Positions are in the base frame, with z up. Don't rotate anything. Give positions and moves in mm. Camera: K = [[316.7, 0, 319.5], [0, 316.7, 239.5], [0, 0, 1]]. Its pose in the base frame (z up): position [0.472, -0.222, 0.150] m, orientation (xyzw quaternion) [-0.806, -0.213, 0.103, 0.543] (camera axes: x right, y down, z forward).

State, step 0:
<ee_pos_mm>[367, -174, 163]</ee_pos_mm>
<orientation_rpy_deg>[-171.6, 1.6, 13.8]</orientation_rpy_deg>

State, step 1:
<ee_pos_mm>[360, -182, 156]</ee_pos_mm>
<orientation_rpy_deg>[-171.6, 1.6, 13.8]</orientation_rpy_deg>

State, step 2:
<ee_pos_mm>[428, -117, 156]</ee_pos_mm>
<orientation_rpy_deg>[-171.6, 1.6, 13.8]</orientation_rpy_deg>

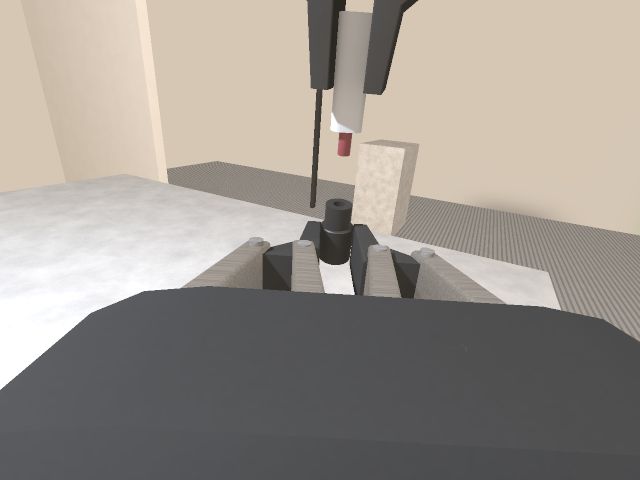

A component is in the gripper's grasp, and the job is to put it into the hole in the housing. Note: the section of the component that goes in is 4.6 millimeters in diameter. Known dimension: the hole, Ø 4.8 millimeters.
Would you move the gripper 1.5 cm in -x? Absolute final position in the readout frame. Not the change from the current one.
[413, -117, 156]

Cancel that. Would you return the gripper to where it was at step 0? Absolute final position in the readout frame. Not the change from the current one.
[367, -174, 163]

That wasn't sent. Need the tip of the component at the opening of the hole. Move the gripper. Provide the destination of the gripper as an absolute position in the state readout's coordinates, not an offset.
[426, -113, 136]
